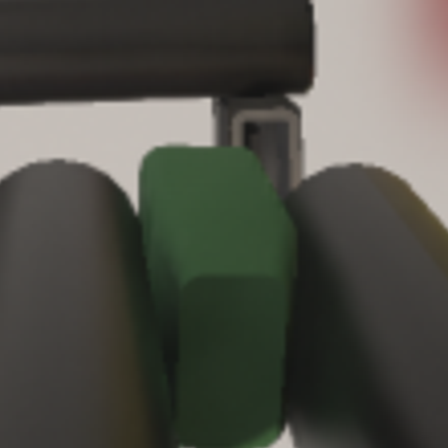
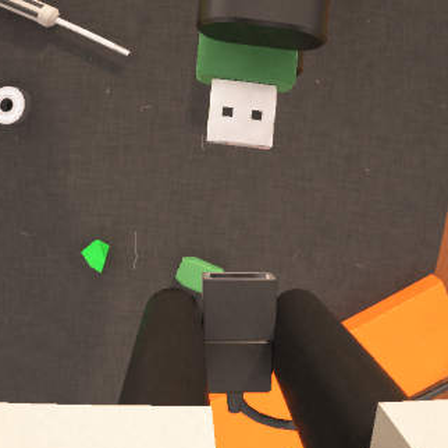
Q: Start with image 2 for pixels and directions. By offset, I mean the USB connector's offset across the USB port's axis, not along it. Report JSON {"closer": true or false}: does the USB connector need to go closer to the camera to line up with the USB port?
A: {"closer": false}
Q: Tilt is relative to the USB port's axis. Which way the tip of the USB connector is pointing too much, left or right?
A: It points too much to the left.
